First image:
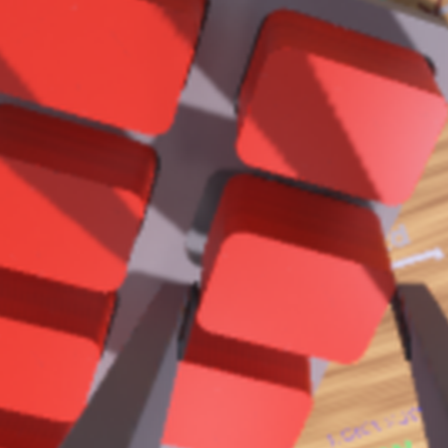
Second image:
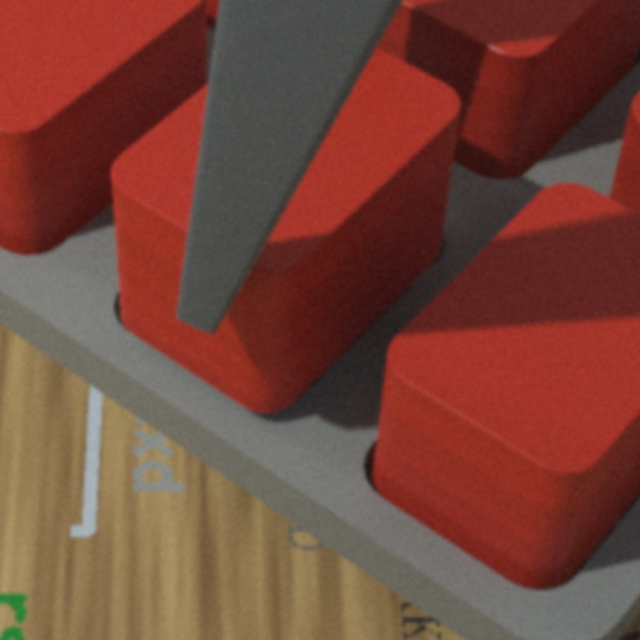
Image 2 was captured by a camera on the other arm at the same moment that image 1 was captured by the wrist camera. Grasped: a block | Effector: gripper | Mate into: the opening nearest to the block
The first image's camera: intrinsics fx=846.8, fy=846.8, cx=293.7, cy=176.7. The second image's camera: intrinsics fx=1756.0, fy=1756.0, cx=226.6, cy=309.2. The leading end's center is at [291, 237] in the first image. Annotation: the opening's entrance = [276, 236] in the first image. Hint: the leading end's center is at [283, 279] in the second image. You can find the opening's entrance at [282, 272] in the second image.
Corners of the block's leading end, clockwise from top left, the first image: [231, 169], [386, 213], [346, 300], [198, 261]
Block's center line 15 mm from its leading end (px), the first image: [294, 272]
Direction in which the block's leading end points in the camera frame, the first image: [-0.04, -0.47, 0.88]
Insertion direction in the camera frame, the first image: [-0.03, -0.47, 0.88]
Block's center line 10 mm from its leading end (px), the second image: [285, 228]
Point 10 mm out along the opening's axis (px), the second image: [285, 221]
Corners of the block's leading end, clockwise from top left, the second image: [106, 317], [294, 152], [453, 243], [270, 425]
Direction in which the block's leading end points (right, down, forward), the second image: [0.00, 0.65, 0.76]
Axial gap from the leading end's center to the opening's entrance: 2.8 mm
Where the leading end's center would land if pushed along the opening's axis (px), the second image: [282, 294]
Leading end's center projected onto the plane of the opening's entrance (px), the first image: [291, 231]
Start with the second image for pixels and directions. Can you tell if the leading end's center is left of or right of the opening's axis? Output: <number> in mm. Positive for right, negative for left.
0.2
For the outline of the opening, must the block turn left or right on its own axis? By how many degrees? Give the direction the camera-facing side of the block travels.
0.0°
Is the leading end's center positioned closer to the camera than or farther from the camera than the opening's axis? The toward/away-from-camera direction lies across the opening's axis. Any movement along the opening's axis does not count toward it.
Closer
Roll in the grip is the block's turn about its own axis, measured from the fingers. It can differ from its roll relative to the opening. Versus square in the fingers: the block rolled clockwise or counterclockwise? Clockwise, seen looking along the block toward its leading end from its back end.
Clockwise
